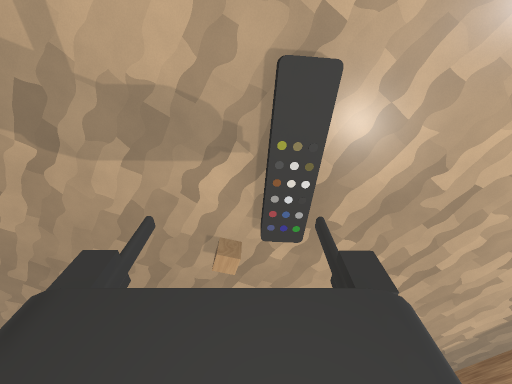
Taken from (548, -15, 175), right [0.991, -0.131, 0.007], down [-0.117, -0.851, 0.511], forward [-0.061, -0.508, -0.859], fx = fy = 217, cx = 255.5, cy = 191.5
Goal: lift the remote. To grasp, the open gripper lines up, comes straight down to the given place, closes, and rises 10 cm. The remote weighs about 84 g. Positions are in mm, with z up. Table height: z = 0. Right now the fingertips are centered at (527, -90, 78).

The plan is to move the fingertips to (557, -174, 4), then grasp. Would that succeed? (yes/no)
no
